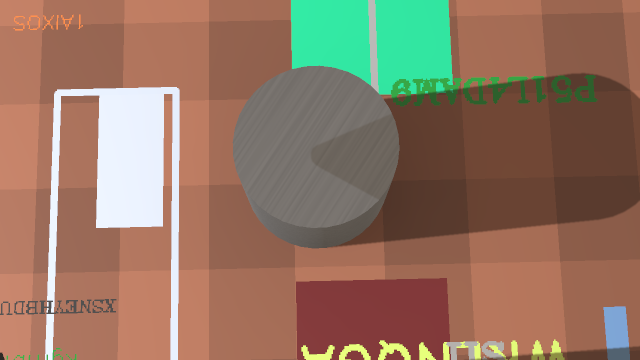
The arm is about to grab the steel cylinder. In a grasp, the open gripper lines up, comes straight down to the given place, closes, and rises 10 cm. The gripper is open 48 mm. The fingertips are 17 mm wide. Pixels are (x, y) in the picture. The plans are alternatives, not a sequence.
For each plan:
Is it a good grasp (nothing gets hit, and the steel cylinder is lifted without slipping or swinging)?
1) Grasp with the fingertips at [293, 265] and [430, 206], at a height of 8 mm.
No.
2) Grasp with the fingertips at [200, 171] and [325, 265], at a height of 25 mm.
No.
